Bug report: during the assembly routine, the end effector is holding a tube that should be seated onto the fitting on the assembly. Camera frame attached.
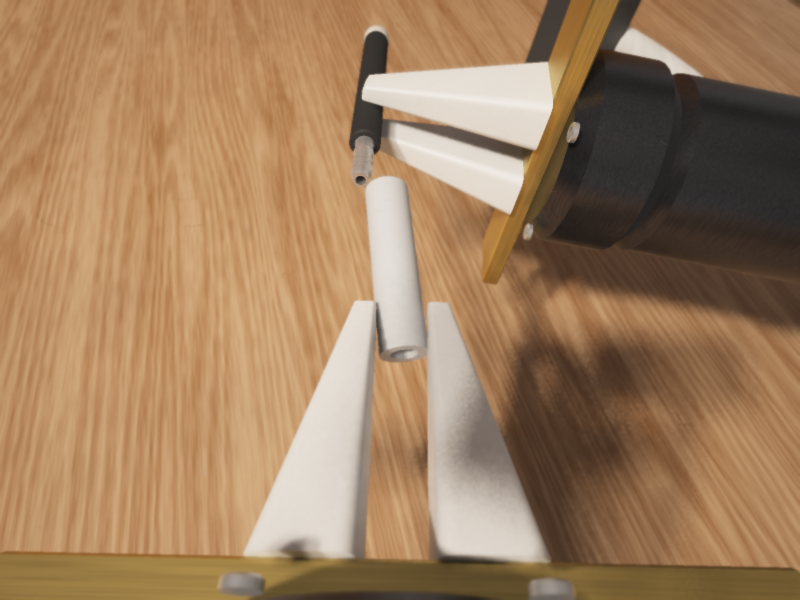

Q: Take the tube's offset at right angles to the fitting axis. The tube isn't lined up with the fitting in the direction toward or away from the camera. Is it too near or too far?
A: Too near
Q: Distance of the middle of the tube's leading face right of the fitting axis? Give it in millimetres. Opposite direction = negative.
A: 6.7
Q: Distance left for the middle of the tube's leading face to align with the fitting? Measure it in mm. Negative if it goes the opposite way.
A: 6.7
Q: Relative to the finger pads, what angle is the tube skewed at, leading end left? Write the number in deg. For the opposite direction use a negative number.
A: 7
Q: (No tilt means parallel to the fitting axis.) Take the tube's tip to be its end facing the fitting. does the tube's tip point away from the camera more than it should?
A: no
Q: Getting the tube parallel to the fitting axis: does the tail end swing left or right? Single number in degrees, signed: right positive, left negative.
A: -8
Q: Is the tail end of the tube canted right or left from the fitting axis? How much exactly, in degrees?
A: Right, 8°
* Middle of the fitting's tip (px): (360, 180)
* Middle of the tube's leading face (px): (386, 189)
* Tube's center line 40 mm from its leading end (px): (402, 341)
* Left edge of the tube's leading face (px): (365, 189)
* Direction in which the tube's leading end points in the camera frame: [-0.10, -0.90, 0.42]
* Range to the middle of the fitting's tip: 13.2 cm
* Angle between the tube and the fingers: 17°
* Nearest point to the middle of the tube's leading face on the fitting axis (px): (358, 196)
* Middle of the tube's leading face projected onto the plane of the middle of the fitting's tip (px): (387, 173)
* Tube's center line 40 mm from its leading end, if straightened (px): (379, 316)
